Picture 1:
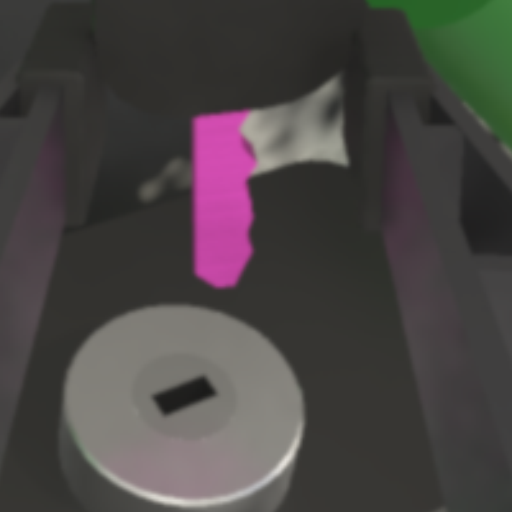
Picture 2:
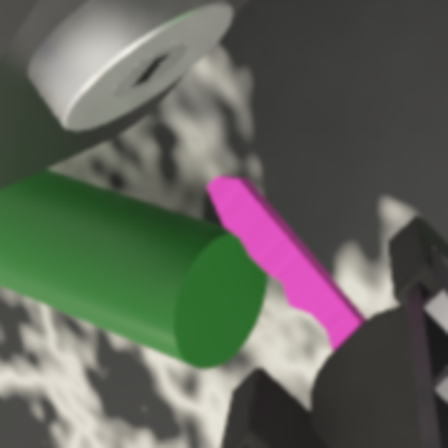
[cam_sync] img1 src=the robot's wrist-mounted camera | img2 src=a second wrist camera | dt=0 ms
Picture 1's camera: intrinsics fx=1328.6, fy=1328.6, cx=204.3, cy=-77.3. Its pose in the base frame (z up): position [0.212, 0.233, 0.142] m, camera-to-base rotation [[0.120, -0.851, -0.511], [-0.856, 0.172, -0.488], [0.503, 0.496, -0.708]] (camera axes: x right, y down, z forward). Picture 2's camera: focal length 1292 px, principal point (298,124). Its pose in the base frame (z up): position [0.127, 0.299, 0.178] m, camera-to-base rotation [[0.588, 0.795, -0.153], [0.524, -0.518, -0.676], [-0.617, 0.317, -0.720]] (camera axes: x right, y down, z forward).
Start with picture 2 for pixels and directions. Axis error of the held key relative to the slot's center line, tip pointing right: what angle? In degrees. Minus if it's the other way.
-4
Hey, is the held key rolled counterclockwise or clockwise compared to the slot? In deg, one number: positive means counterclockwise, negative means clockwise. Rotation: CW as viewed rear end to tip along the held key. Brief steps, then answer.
Across its tip, its midline runs from (211,185) to (220,176)
Matched to the slot, that would run from (213,185) to (218,176)
So it's rolled about 21° clockwise
Answer: -21
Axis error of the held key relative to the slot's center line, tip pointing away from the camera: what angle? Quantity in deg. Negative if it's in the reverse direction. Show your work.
If it were straight, the held key would be seen about 81° from end-on
It's seen about 71° from end-on
Its rear end leans 81 - 71 = 10° toward the camera, so its tip points away from the camera
Answer: +10
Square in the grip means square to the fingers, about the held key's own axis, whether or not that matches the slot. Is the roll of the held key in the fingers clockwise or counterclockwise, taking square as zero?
counterclockwise
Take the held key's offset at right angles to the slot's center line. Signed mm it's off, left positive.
1.8 mm
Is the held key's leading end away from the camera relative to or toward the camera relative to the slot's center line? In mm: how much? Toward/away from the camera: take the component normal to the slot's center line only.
3.0 mm away
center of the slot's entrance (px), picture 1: (184,395)
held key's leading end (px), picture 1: (224,276)
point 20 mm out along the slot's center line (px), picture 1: (204,279)
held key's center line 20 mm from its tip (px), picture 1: (226,164)
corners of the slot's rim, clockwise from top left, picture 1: (150,396), (204,374), (218,395), (163,417)
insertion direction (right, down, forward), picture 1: [-0.12, 0.85, 0.51]
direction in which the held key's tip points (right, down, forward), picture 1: [0.00, 0.78, 0.63]
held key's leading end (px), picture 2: (215,181)
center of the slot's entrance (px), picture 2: (150,69)
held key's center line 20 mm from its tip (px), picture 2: (303,284)
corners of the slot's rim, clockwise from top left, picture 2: (154,58), (171,51), (147,81), (130,87)
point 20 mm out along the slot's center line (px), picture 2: (230,180)
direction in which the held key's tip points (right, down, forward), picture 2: [-0.63, -0.71, 0.31]
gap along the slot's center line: 18.3 mm
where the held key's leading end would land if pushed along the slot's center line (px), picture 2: (143,81)
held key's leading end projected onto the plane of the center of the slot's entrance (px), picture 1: (205,381)
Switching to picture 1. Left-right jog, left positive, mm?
2.2 mm
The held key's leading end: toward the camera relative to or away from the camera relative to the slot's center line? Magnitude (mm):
2.7 mm away
